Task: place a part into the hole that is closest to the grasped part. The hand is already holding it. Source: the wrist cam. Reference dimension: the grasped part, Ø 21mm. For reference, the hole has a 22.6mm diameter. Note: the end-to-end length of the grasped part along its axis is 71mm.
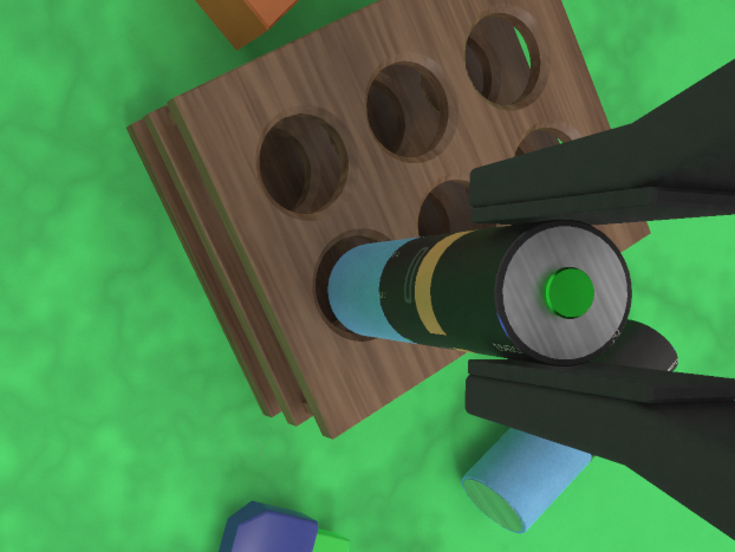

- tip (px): (372, 289)
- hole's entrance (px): (362, 284)
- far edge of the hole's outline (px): (404, 285)
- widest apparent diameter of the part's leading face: 92 px
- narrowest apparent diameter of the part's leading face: 88 px
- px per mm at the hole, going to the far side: 3.8
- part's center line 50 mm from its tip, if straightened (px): (541, 293)
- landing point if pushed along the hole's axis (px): (367, 289)
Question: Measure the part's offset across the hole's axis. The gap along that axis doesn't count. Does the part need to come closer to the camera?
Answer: Yes.
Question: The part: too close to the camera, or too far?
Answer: Too far
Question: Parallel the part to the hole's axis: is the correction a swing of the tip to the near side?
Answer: yes
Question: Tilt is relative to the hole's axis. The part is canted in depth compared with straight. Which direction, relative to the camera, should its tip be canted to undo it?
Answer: Toward the camera
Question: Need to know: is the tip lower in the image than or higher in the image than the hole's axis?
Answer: lower
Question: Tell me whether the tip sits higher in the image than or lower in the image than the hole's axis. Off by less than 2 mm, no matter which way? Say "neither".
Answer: neither
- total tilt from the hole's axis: 11 degrees
